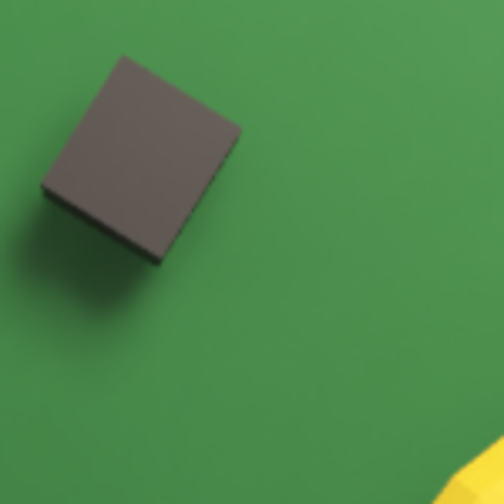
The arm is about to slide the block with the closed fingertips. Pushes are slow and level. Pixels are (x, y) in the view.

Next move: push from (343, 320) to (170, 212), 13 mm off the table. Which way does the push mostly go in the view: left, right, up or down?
left

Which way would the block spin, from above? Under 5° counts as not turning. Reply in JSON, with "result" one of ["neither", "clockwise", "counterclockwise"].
{"result": "clockwise"}
